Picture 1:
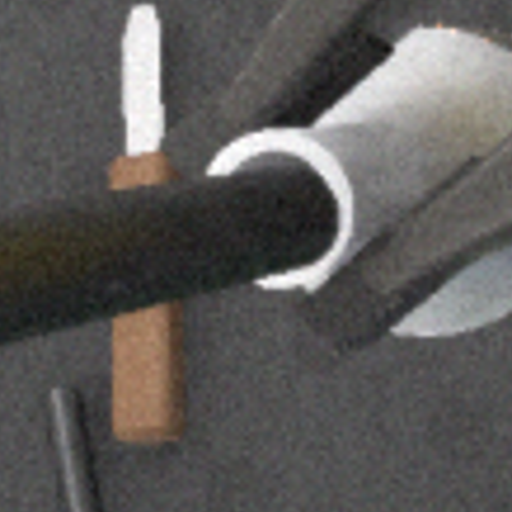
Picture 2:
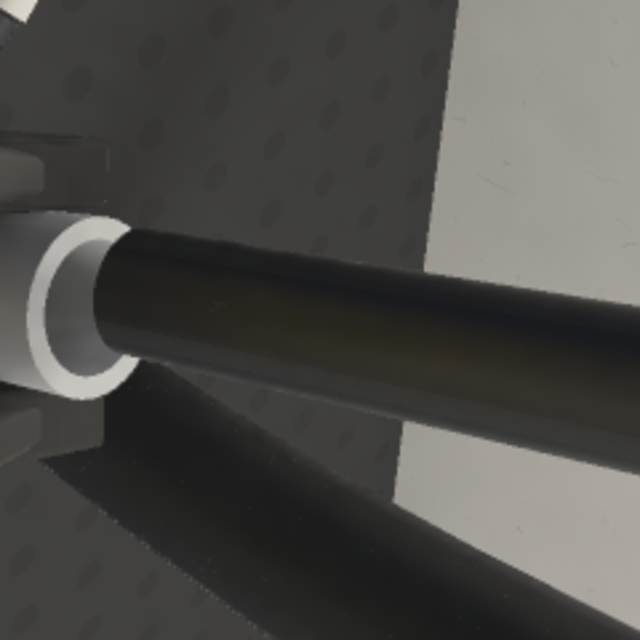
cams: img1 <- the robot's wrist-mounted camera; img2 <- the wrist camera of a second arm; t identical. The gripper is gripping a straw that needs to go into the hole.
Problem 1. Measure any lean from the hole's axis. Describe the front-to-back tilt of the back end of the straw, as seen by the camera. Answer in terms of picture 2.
Leaning away from the camera
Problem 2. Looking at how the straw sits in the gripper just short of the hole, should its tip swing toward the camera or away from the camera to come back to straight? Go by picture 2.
Its tip should swing 4.6° away from the camera.
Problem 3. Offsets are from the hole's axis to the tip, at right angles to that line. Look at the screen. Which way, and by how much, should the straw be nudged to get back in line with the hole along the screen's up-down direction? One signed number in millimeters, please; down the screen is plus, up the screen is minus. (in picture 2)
+2 mm
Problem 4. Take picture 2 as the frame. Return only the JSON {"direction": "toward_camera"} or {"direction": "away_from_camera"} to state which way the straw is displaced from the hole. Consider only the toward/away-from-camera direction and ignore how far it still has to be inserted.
{"direction": "toward_camera"}
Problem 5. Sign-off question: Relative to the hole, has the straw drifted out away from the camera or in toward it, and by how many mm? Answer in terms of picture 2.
In toward the camera, 3 mm
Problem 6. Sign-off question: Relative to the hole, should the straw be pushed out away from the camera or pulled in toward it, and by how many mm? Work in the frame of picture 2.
Out away from the camera, 3 mm
